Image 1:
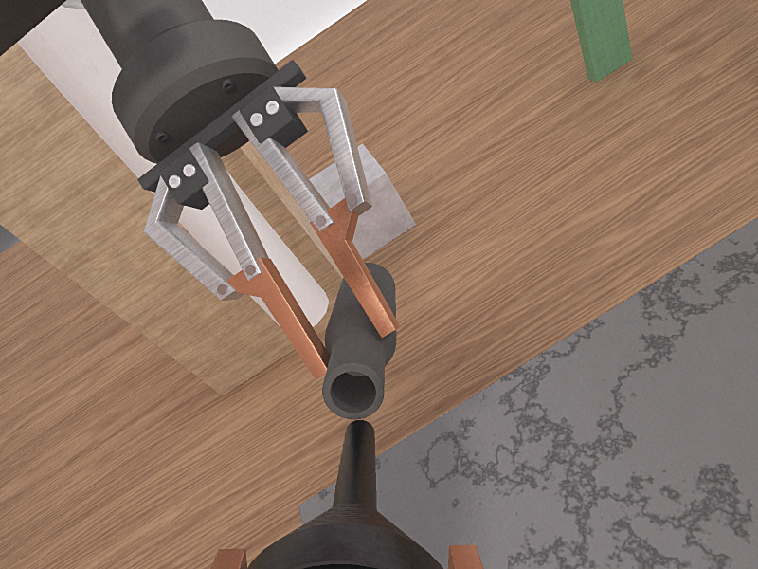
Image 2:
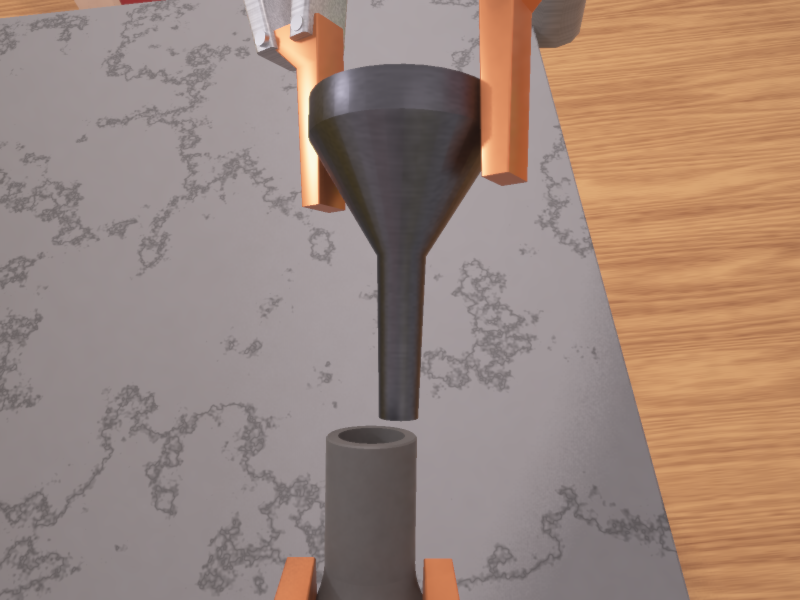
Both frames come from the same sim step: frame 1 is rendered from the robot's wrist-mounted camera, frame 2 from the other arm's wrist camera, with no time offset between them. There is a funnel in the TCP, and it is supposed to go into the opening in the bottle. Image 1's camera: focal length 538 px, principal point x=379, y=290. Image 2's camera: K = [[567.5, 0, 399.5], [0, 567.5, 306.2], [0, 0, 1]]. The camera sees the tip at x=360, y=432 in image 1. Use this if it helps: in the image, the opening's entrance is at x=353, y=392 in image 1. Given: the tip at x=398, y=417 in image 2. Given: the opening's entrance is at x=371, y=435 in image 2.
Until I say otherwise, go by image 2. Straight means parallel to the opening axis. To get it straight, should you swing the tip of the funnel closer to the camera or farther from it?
farther
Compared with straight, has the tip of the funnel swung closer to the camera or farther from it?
closer
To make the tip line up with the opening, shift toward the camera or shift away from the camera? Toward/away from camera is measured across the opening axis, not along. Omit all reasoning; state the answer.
Toward
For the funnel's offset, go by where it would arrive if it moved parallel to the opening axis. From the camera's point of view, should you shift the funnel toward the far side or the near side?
The near side
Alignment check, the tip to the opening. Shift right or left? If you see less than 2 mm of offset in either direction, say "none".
Left
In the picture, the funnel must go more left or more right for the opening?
More left
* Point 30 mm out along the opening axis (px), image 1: x=346, y=439
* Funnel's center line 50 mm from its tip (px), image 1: x=352, y=538
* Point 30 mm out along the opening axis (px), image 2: x=373, y=310
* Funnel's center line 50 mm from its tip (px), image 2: x=402, y=229
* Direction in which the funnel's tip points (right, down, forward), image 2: [-0.02, 1.00, -0.02]
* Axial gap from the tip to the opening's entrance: 1.5 mm
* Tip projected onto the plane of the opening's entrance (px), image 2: x=398, y=423
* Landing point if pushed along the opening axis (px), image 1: x=360, y=430
